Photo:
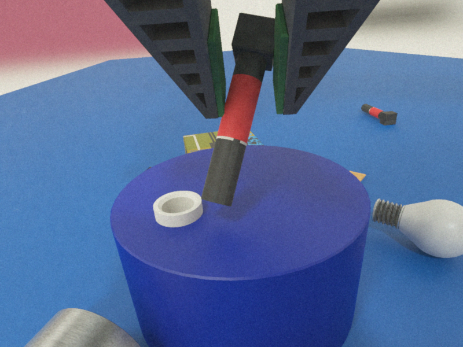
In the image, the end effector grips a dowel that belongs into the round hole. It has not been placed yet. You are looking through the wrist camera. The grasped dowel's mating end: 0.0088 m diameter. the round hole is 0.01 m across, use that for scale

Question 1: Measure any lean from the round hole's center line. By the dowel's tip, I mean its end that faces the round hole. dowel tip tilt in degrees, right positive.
-22

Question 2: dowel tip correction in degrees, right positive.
22

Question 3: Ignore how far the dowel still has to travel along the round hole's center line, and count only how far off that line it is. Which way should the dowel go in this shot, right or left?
It should go left.

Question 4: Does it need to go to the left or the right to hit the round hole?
left

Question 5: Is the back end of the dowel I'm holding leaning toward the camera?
No.

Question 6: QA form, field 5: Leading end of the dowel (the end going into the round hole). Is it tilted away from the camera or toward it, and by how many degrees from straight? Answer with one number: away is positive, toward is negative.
-27°

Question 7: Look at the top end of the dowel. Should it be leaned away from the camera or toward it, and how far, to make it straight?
Toward the camera, 27 degrees

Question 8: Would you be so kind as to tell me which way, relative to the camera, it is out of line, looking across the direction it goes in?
Toward the camera

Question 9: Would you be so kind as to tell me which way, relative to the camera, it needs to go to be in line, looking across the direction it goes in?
Away from the camera
